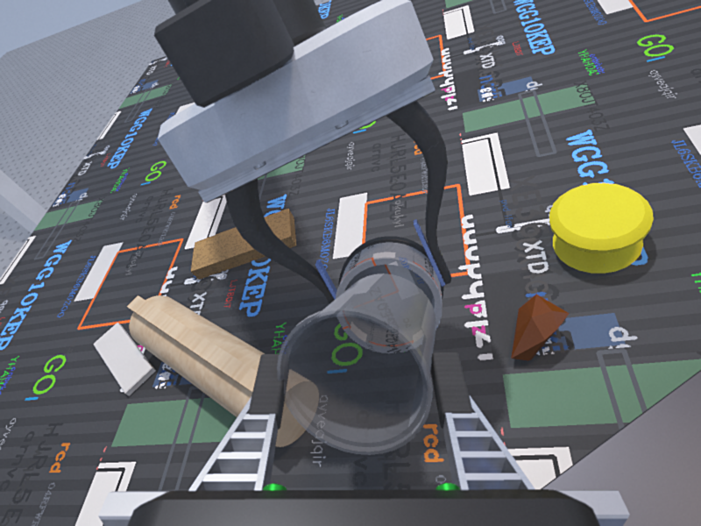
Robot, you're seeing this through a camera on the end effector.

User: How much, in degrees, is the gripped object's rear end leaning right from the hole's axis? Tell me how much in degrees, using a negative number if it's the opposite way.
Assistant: -10
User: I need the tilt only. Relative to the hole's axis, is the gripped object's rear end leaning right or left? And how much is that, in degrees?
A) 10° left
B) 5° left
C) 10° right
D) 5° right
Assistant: A
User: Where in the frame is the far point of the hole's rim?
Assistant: (383, 347)
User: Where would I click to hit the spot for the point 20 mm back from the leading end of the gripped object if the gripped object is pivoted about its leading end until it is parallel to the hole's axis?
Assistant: (383, 349)
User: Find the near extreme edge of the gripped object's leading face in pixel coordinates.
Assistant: (392, 274)
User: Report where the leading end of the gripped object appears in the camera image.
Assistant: (386, 320)
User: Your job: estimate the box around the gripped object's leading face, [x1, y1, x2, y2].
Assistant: [340, 273, 436, 364]
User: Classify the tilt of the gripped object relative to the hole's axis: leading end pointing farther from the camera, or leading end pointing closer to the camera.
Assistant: farther
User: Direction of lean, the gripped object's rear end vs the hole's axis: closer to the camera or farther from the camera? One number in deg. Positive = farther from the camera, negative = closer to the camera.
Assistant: -4
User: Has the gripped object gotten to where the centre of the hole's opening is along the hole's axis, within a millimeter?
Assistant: no
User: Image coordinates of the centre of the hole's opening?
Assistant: (387, 307)
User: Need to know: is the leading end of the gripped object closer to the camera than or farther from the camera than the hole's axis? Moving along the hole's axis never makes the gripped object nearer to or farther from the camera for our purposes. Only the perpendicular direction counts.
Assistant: closer
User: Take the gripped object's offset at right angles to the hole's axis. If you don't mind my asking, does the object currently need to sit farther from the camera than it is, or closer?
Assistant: farther
